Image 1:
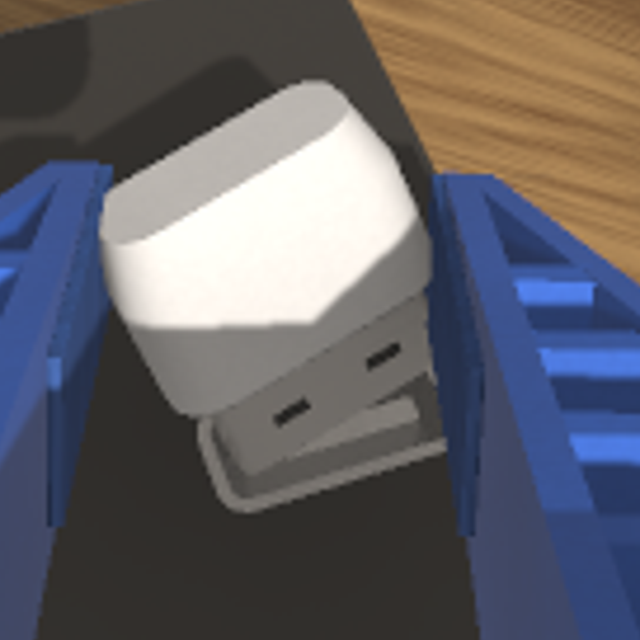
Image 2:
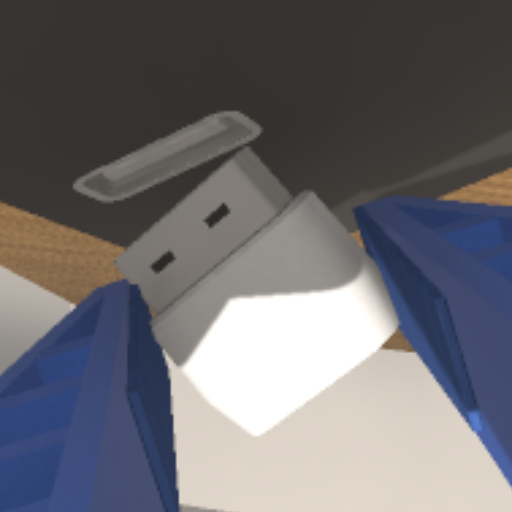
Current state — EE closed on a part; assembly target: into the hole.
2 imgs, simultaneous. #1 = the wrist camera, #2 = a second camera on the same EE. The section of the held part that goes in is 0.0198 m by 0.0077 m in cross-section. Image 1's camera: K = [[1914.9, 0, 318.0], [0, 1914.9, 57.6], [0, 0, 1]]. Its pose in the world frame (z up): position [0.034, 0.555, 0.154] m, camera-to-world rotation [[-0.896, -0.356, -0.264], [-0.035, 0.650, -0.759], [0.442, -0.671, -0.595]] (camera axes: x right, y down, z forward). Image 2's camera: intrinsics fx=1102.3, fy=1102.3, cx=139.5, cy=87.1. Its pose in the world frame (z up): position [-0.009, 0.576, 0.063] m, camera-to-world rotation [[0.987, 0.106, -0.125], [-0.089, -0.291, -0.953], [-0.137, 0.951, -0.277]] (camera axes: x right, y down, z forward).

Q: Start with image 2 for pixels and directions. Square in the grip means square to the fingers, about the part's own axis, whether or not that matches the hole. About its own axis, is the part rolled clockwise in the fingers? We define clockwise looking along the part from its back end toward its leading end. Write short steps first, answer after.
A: Across its leading end, its midline runs from [121, 254] to [240, 150]
Square in the fingers, that would run from [112, 260] to [244, 146]
So it's rolled about 24° anticlockwise
So: No

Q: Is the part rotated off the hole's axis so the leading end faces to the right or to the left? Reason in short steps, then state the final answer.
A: Leading end at [178, 203]
20 mm back along its center line: [296, 340]
If it were straight, that would be at [225, 375]
The difference has a component of 79.8 px to the right
At about 9.21 px/mm, that's 79.8 / 9.21 = 8.7 mm
Its back end leans asin(8.7 / 20) = 26° that way, so its leading end points to the left
So: Left

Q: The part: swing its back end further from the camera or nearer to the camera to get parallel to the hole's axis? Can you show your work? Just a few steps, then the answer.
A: If it were straight, the part would be seen about 69° from end-on
It's seen about 89° from end-on
Its back end leans 89 - 69 = 20° further from the camera, so its leading end points nearer to the camera
So: Nearer

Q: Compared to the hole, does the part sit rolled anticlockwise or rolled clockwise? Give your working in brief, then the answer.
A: Across its leading end, its midline runs from [121, 254] to [240, 150]
Matched to the hole, that would run from [117, 257] to [242, 148]
So it's rolled about 7° anticlockwise
So: Anticlockwise

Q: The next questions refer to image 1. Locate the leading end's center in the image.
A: [335, 395]

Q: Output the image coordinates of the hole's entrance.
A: [331, 428]

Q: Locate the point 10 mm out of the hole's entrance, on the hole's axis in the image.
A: [339, 370]

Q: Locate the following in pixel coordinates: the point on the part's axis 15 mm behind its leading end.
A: [268, 258]

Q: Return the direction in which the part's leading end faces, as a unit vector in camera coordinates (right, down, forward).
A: [0.36, 0.81, 0.46]

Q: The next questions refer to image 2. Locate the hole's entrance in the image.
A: [166, 158]

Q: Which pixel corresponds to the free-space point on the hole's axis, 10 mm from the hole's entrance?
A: [188, 237]

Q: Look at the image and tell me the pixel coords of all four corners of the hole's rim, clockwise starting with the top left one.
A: [77, 183], [226, 113], [256, 133], [113, 199]

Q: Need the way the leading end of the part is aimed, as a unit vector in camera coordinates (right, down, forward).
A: [-0.65, -0.75, 0.12]

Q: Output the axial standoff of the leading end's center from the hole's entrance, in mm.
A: 5.8

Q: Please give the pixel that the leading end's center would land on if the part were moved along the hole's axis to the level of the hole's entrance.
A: [166, 158]

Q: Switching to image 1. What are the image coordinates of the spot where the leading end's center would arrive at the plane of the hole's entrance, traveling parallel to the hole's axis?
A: [331, 428]

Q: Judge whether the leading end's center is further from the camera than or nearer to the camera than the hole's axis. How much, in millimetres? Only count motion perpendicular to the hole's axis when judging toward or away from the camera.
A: 0.0 mm
